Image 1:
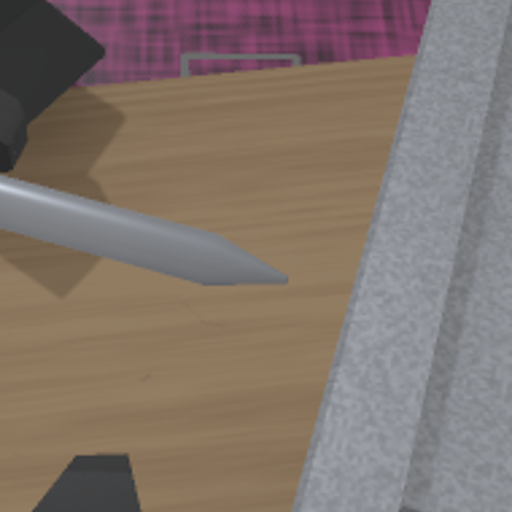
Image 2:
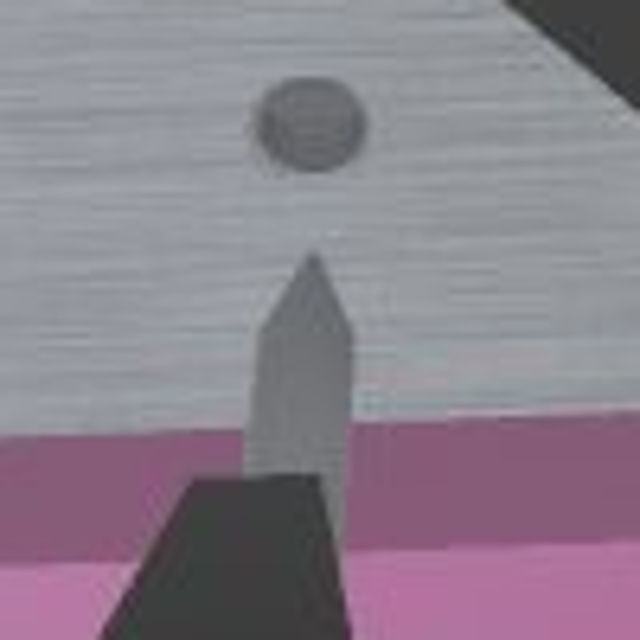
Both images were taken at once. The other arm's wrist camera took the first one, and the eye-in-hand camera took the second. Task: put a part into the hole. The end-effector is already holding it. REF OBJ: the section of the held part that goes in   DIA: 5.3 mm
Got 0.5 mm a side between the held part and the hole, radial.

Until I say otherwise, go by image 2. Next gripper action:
Shift the part 1 mm to the left and 3 mm nearer to the camera. Then slide it straight in.
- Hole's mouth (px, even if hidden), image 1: [352, 328]
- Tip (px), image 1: [287, 280]
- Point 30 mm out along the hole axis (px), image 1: [61, 248]
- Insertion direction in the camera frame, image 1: [0.95, 0.25, -0.16]
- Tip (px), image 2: [314, 257]
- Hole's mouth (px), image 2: [312, 132]
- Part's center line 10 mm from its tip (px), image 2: [304, 368]
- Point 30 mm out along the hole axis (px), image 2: [279, 463]
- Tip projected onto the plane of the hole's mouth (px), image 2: [320, 184]
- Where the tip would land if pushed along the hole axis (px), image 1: [360, 300]
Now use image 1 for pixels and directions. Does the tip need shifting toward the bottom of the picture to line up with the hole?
Yes
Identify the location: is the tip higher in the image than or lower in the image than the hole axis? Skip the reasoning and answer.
Higher
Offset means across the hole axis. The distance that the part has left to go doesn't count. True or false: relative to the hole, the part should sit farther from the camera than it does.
False
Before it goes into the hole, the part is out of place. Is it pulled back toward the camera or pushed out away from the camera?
Pushed out
